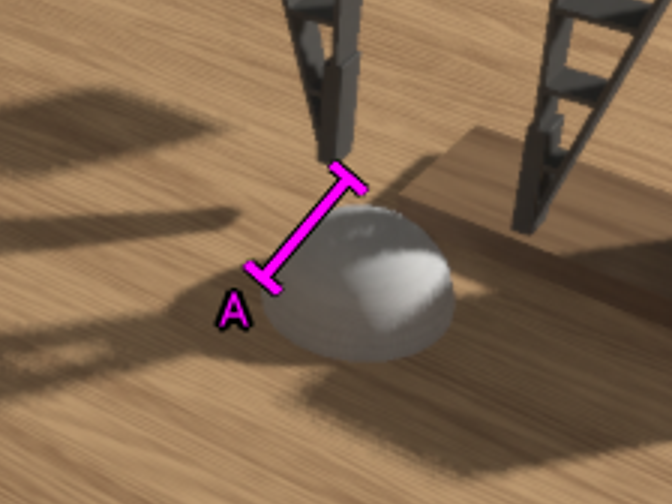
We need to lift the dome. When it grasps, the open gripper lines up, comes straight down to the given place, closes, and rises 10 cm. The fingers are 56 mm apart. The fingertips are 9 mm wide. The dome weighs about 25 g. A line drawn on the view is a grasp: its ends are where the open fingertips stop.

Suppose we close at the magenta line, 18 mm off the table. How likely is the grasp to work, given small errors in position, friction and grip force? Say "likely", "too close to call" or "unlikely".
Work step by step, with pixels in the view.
Open fingertips: (262, 277) and (348, 178)
Way in: clear.
The fingers overlap it by 6 mm from their tips.
They meet a corner or a slope.
That's too steep for friction to hold.
Answer: unlikely
